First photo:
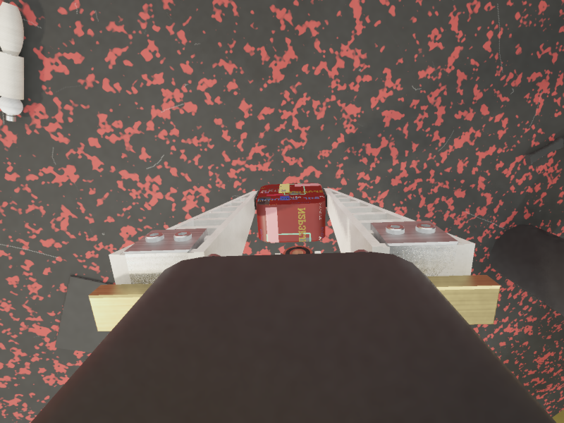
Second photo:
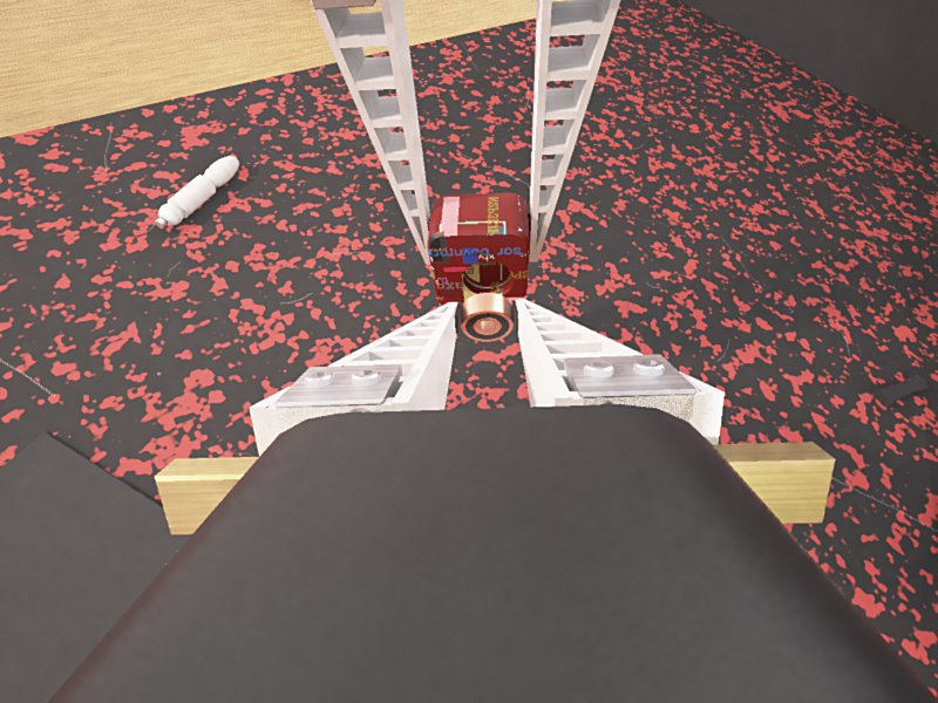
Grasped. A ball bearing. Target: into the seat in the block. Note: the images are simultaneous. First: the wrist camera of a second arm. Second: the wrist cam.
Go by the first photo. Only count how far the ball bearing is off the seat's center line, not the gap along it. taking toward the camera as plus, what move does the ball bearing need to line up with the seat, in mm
-2.9 mm
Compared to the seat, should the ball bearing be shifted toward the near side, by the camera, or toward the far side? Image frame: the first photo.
Toward the far side, 2.9 mm.
